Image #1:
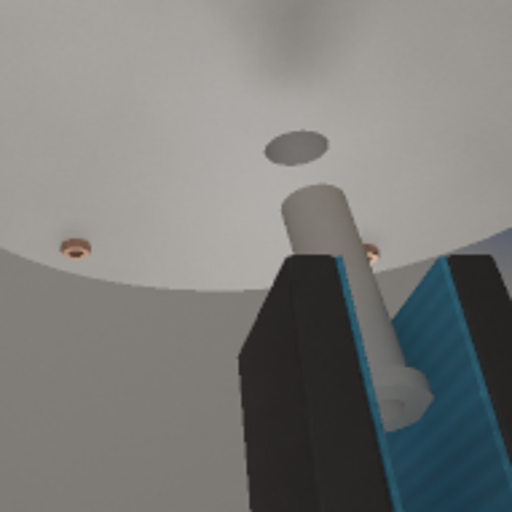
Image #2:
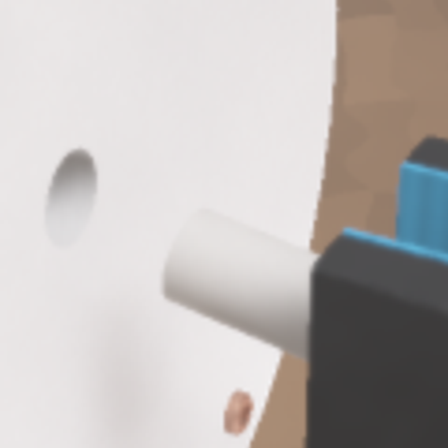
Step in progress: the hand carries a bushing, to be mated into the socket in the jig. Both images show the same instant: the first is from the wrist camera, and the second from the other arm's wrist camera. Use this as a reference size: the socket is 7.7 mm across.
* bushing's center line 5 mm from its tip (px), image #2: (247, 280)
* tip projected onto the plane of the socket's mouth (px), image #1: (300, 136)
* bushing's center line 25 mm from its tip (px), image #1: (379, 406)
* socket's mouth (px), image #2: (71, 198)

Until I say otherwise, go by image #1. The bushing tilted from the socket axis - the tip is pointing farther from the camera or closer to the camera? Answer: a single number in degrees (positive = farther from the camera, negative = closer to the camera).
6.7

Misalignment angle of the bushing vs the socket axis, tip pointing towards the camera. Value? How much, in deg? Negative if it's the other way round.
-6.7
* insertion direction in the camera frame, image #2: [-0.89, -0.23, 0.39]
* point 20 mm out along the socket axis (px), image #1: (323, 298)

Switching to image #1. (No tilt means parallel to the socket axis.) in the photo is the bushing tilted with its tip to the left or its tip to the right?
left

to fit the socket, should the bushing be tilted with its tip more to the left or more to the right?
right
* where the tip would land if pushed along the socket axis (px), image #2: (75, 227)

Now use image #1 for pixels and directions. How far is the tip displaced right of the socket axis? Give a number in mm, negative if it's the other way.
0.7

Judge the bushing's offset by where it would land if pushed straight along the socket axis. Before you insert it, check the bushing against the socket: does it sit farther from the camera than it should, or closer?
Closer

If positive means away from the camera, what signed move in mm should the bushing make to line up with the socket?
+2.5 mm
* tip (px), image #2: (188, 254)
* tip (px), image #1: (313, 204)
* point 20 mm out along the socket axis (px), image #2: (318, 256)
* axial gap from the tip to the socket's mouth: 9.5 mm
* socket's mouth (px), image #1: (296, 148)
